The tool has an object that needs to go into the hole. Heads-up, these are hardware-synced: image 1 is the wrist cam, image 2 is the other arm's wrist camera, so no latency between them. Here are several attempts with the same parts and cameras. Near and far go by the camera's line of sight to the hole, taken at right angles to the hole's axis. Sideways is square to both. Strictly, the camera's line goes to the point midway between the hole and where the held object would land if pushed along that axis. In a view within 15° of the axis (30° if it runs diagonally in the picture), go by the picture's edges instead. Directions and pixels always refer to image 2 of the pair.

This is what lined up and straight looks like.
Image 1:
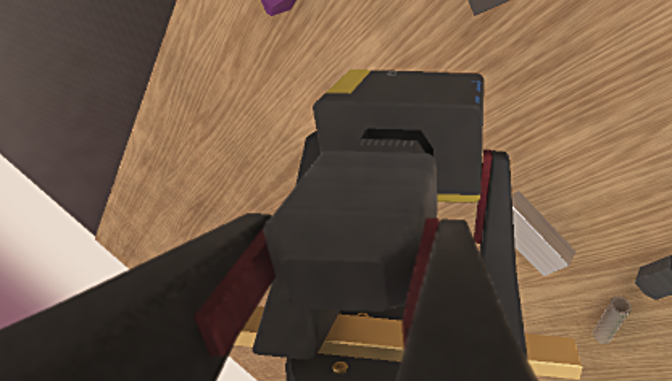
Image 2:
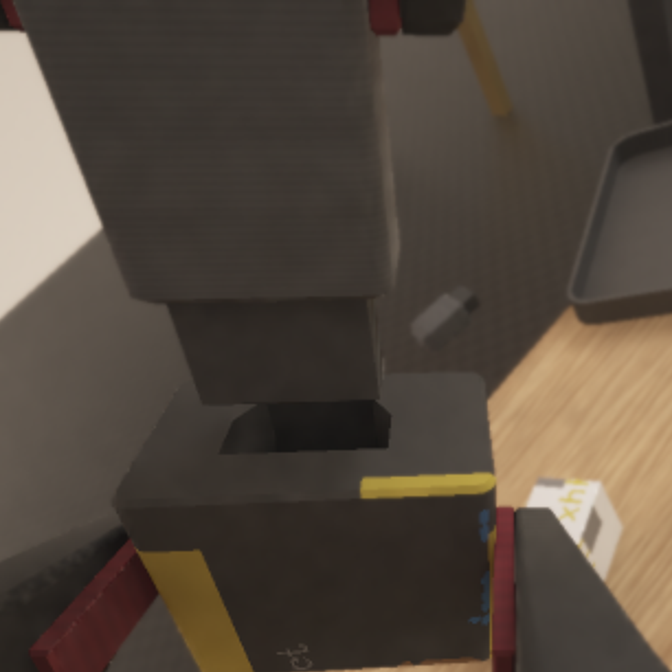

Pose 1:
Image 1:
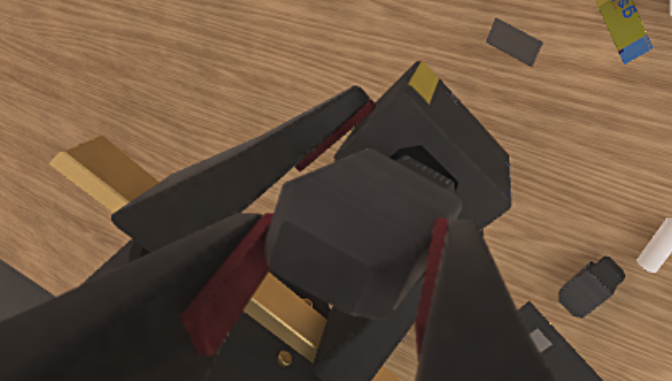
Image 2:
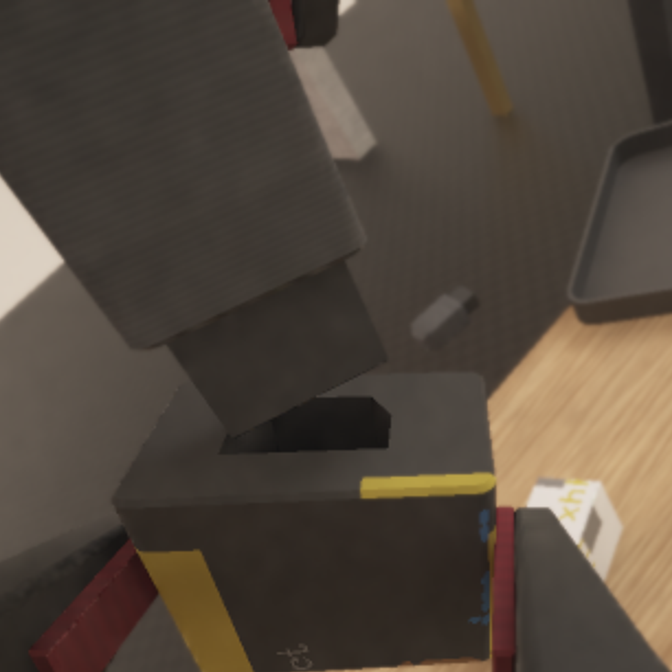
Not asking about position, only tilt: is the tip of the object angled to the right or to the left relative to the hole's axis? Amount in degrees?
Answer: 15.8° right

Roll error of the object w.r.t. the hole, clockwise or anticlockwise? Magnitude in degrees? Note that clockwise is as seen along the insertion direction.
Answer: 23.1° anticlockwise

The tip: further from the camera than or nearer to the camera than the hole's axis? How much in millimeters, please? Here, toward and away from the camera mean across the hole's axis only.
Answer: 0.1 mm further
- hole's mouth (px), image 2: (311, 422)
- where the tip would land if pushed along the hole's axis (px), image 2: (311, 422)
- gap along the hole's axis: 5.8 mm

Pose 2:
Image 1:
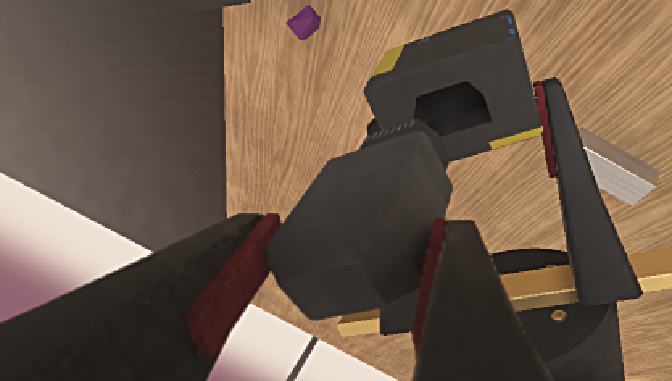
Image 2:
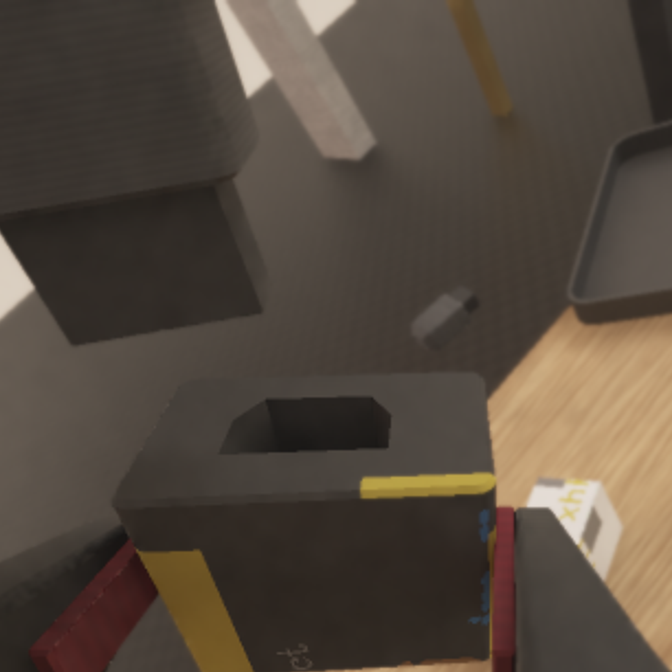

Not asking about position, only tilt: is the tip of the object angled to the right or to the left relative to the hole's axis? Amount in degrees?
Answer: 7.2° right

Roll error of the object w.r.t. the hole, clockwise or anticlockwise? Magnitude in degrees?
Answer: 3.7° anticlockwise
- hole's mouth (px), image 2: (311, 422)
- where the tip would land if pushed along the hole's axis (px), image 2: (223, 425)
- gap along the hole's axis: 15.2 mm

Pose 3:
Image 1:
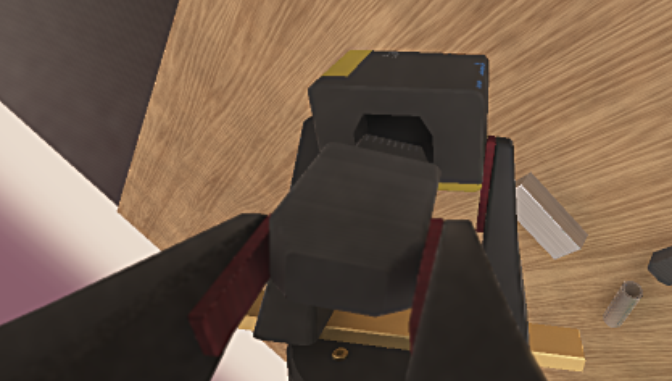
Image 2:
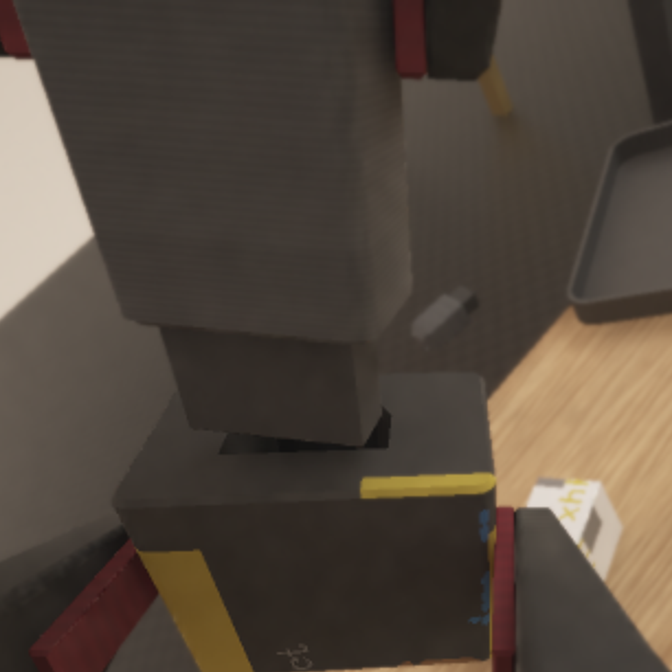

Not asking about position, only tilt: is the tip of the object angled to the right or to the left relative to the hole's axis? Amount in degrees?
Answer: 2.8° left

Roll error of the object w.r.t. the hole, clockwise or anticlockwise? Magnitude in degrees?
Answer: 12.1° clockwise

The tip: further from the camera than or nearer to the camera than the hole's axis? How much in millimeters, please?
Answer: 4.2 mm nearer
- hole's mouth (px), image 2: (311, 422)
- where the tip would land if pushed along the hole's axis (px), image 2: (304, 442)
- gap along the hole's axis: 4.2 mm
